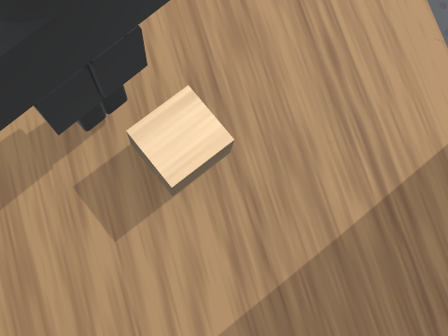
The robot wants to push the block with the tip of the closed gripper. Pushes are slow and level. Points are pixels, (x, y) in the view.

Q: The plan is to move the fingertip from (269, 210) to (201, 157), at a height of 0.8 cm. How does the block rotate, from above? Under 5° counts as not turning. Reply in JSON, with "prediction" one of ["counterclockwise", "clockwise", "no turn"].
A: {"prediction": "no turn"}

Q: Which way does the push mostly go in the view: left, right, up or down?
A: left
